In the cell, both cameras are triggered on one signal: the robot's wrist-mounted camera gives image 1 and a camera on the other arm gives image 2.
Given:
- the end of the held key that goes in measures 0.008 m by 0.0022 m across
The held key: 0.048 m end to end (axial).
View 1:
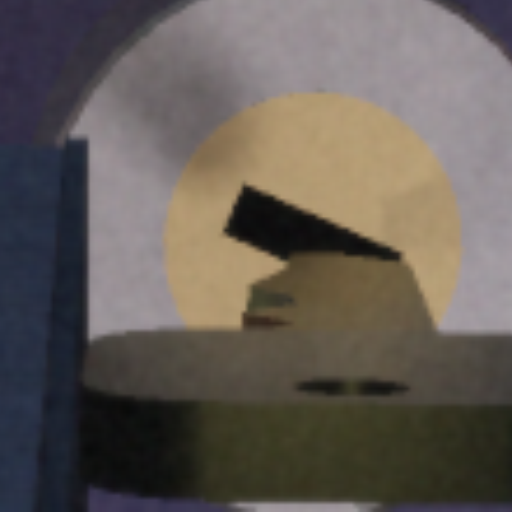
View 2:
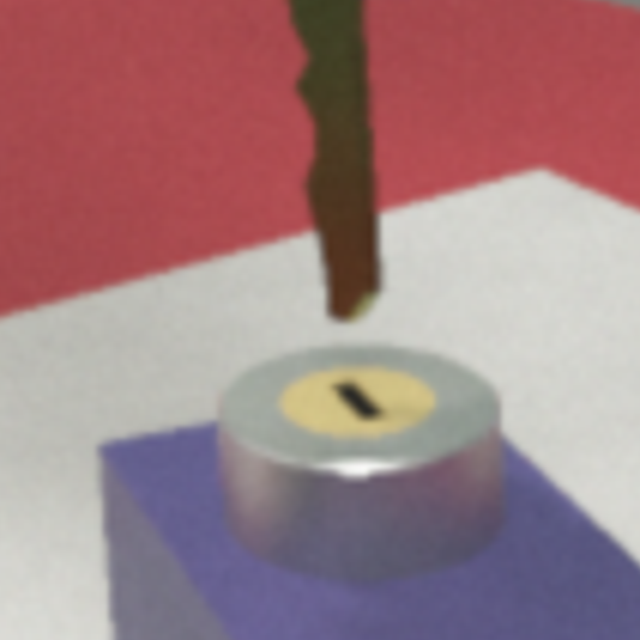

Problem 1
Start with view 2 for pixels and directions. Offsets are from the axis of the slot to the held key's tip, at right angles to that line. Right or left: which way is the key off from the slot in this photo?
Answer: It's off to the left.
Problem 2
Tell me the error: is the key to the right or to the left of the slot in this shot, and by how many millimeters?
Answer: To the left, 0.6 millimeters
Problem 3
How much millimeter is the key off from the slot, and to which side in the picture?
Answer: 0.6 mm to the left
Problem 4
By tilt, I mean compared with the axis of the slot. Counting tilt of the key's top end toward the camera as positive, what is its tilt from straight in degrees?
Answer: -7°
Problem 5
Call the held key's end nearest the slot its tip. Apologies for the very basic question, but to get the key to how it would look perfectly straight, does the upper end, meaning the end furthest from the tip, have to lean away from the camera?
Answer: No
